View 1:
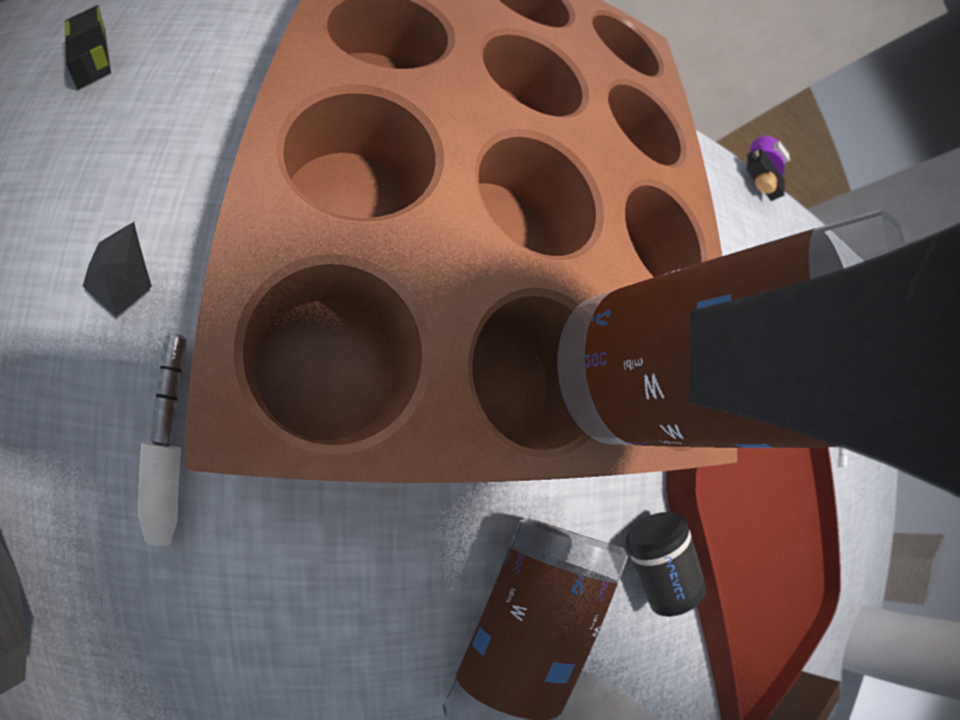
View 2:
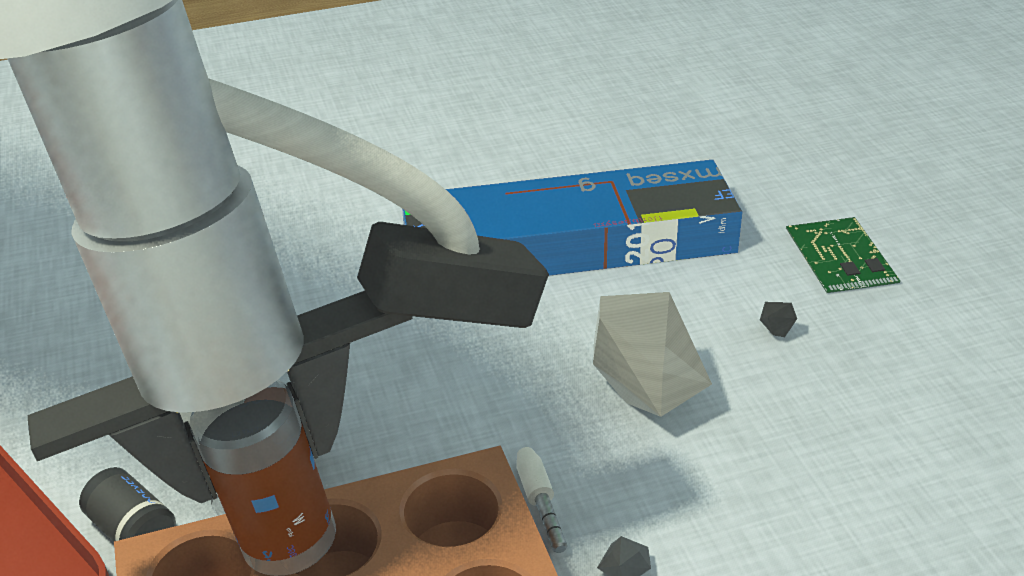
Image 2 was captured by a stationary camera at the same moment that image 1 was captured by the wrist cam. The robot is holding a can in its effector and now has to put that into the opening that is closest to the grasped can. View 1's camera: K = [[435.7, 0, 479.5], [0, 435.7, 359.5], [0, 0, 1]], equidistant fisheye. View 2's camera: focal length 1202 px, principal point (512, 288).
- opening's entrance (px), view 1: (548, 370)
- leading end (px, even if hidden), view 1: (608, 369)
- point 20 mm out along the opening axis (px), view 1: (602, 358)
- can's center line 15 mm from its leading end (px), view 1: (657, 363)
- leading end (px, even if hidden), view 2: (290, 540)
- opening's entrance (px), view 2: (328, 538)
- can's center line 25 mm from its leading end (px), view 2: (273, 496)
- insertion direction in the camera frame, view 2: [0.03, 0.79, 0.62]
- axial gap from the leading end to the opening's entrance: 5.1 mm
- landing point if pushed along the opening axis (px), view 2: (292, 549)
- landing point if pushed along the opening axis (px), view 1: (595, 372)
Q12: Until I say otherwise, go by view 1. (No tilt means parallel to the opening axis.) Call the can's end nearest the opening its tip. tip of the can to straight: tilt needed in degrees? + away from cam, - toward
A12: +5°
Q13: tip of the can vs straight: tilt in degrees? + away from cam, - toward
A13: -5°
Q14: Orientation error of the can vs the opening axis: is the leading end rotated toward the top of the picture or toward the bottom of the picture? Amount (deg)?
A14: 3 degrees up
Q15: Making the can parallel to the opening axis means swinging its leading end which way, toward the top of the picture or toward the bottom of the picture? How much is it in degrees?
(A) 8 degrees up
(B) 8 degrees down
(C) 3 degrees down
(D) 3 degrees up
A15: C
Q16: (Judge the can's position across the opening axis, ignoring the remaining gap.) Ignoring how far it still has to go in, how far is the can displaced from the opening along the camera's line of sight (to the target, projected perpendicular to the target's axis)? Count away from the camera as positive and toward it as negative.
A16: +13.9 mm
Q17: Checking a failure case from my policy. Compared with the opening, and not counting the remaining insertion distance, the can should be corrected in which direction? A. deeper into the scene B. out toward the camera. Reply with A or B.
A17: B
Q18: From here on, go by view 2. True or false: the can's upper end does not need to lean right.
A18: false
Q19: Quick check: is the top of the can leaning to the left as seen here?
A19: Yes.
